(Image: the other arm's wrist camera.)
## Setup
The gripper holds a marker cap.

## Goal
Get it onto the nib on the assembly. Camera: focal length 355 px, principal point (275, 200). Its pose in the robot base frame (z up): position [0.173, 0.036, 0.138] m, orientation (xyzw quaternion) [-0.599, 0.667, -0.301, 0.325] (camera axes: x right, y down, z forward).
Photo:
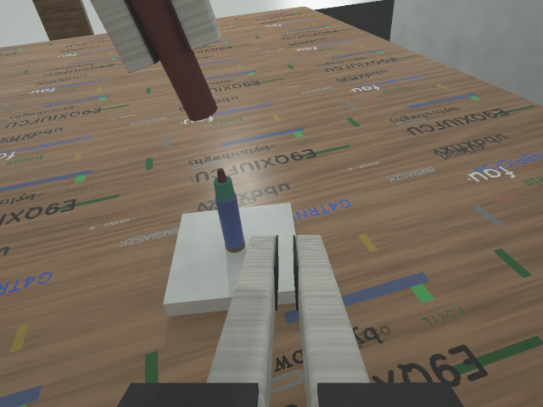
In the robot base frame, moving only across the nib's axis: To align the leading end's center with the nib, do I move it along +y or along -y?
-y
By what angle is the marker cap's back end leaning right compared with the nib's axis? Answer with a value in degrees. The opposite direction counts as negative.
-12.8
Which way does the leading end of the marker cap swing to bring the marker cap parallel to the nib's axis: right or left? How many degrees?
12.8° left
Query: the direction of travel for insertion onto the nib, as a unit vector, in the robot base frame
[0.00, 0.00, -1.00]
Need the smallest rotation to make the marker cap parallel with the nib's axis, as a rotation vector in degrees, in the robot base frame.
[13, 1, 0]
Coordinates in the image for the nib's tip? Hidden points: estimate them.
(220, 169)
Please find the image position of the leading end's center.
(203, 113)
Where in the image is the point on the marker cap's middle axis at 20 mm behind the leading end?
(180, 63)
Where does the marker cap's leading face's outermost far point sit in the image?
(202, 108)
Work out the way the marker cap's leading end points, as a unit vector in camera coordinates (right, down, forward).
[0.29, 0.74, 0.61]
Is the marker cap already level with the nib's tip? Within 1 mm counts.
No
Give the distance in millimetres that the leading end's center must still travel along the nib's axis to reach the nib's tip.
26.2 mm
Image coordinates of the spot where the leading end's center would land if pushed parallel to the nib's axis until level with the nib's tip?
(215, 169)
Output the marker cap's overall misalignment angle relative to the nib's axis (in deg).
12.9
